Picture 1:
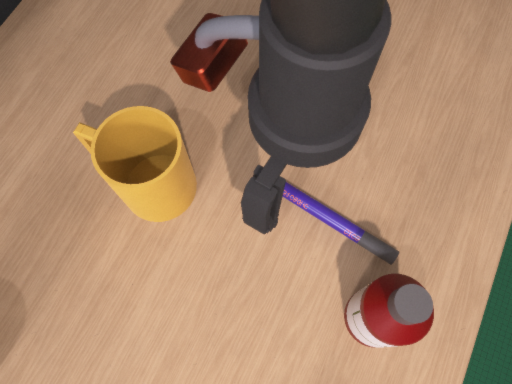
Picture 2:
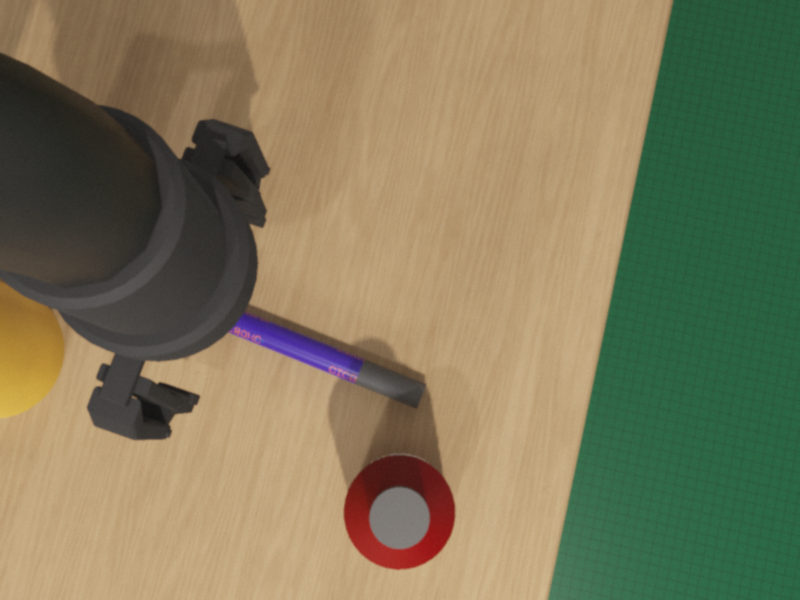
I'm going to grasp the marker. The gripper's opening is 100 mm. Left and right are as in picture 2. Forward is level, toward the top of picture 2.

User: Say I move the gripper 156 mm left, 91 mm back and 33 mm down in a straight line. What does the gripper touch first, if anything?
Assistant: The mug
